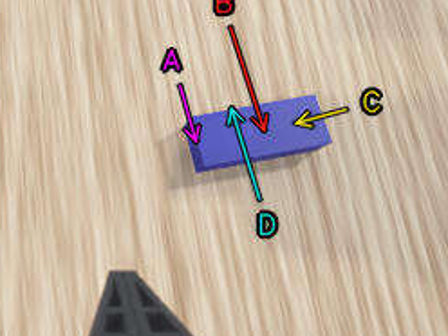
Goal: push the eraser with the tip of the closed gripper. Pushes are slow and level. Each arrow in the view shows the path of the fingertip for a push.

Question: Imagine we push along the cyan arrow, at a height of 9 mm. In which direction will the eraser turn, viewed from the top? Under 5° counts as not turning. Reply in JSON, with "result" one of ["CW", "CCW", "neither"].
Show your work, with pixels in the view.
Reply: The push goes from (259, 199) to (231, 108).
In the view, it goes mostly up.
The center of mass is at (255, 133).
The push's line passes left of the center of mass.
Pushing up, left of the center of mass, turns it clockwise.
Answer: {"result": "CW"}
